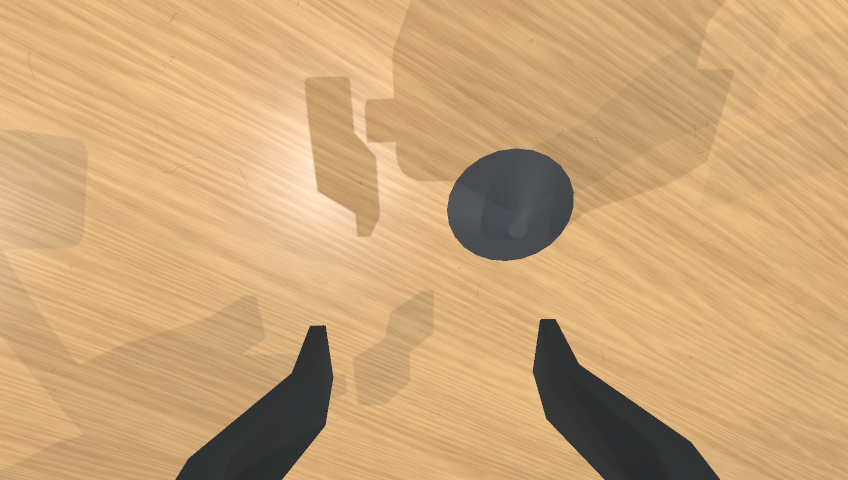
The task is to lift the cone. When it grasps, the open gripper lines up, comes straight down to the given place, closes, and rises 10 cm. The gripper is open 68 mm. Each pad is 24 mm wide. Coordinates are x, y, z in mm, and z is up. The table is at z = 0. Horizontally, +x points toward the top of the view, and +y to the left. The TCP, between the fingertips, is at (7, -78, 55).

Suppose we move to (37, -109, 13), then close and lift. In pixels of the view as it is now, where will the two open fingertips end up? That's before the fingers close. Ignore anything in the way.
(419, 209) and (602, 205)

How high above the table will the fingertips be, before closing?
13 mm

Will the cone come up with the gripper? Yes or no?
No

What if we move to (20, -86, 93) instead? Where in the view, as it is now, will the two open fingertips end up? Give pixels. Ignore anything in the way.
(334, 418) and (601, 409)

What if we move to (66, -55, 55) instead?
(221, 191) and (476, 186)

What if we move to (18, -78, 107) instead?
(296, 474) and (589, 464)
